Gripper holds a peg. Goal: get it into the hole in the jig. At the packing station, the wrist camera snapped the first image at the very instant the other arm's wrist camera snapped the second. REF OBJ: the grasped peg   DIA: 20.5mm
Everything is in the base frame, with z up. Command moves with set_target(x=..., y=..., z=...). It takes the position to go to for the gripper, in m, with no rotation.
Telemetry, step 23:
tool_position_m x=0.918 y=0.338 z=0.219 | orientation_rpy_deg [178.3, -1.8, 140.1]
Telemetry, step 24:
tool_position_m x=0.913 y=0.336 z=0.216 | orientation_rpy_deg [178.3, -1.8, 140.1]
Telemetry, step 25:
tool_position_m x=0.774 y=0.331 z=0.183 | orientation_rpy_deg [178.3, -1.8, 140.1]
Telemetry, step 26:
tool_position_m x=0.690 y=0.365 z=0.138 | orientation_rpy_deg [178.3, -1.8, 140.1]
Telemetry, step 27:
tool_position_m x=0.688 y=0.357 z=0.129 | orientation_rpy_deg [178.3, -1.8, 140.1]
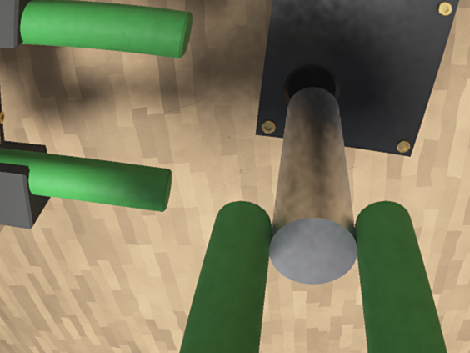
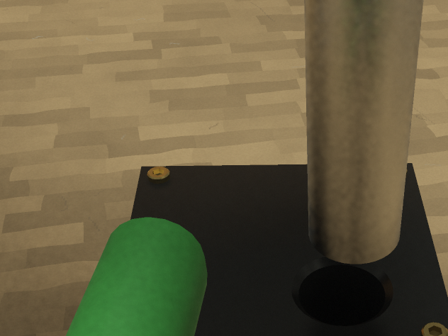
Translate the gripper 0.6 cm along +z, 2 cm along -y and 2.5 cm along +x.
set_target(x=0.713, y=0.337, z=0.135)
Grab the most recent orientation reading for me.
[178.3, -1.8, 140.1]
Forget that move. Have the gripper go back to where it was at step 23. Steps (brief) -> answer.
Now at x=0.688 y=0.357 z=0.129
Move by x=0.230 y=-0.019 z=0.090
x: 0.688 + 0.230 = 0.918
y: 0.357 - 0.019 = 0.338
z: 0.129 + 0.090 = 0.219
Answer: set_target(x=0.918, y=0.338, z=0.219)
